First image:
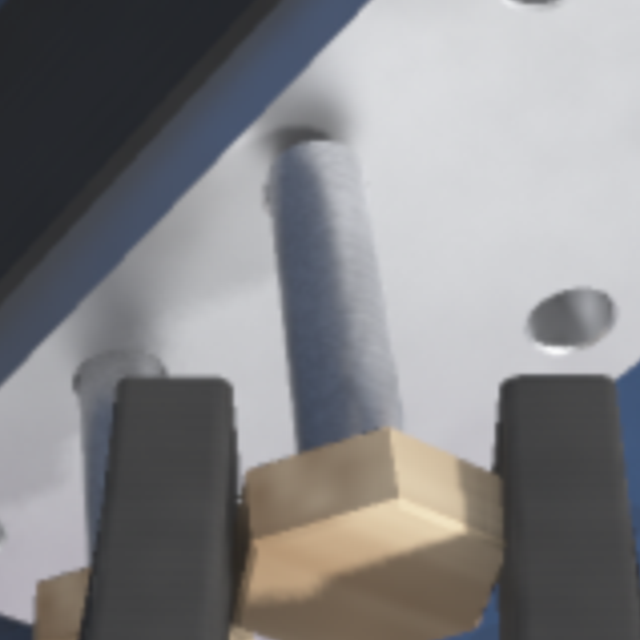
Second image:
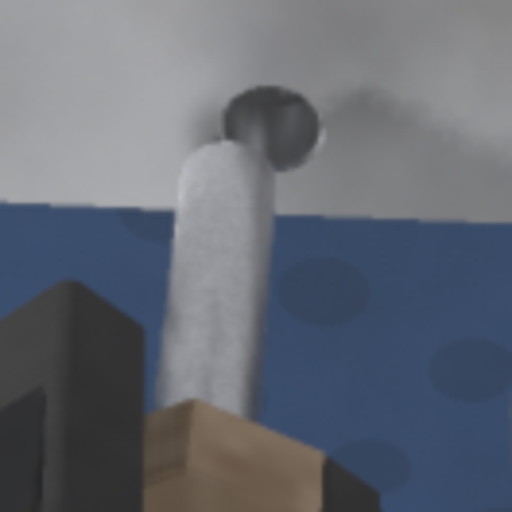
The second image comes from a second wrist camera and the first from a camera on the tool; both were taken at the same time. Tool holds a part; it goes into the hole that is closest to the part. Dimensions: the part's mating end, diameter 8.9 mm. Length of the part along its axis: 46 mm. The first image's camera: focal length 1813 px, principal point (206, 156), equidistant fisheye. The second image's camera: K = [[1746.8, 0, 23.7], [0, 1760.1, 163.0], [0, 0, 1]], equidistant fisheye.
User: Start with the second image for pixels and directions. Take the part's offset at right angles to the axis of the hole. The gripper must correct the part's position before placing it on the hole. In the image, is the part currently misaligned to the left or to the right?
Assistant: To the left

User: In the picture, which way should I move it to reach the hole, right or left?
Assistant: right

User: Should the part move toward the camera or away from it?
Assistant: toward

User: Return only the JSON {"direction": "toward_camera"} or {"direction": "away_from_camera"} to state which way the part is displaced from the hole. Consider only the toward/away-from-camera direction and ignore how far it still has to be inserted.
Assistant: {"direction": "away_from_camera"}
